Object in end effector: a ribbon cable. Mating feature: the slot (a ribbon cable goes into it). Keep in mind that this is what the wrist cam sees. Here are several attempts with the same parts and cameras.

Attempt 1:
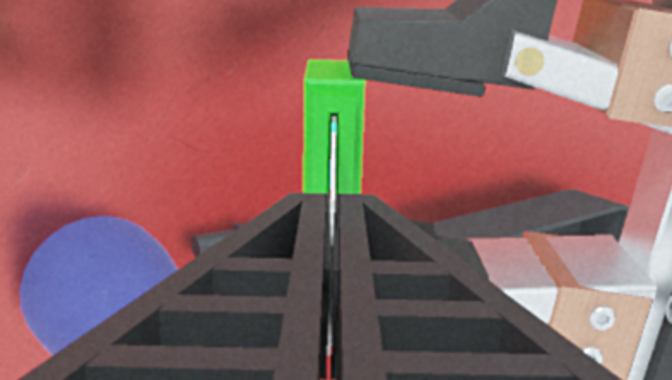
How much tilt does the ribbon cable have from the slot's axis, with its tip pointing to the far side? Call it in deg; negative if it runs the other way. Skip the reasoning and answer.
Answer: 0

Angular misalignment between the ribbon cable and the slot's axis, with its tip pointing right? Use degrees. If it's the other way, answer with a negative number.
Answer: 0

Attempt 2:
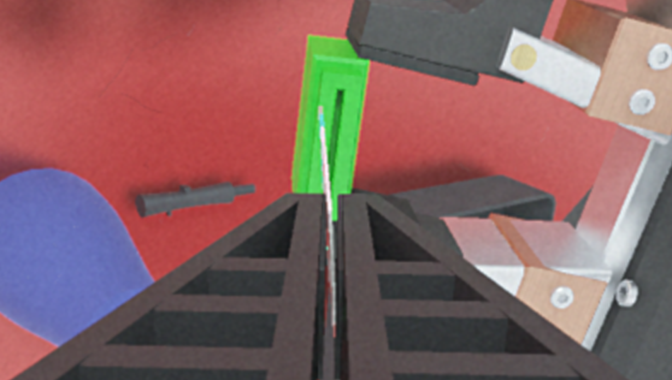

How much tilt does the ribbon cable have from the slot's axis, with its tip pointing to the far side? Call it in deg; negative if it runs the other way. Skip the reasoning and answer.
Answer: -1

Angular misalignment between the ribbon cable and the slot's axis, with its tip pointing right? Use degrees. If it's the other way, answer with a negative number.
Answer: 2
